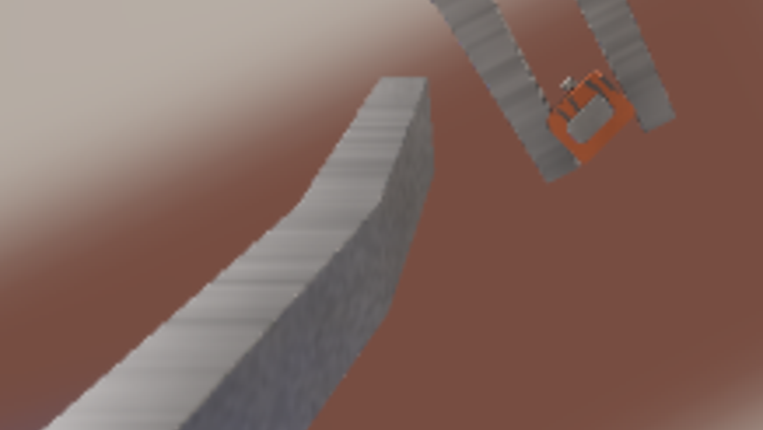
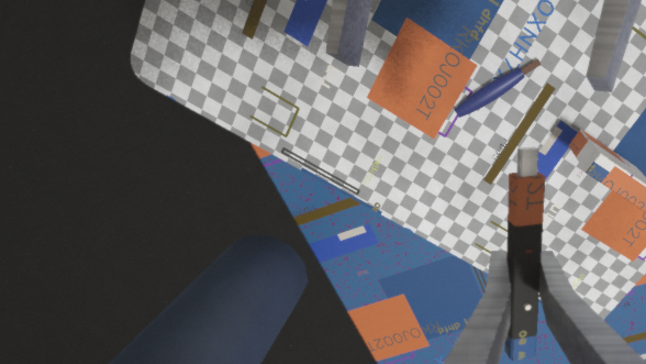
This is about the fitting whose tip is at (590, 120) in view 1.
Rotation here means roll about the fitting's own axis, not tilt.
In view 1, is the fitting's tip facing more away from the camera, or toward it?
toward

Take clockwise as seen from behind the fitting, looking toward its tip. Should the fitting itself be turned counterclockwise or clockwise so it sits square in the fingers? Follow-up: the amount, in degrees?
17.5 degrees counterclockwise

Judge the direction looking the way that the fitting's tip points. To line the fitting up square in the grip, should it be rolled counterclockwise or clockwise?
counterclockwise

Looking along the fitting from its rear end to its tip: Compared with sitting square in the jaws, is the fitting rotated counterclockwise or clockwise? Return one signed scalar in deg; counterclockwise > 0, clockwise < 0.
-17.5

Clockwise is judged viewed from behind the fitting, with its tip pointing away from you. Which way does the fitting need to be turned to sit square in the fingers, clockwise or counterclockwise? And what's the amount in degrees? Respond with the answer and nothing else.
17.5 degrees counterclockwise
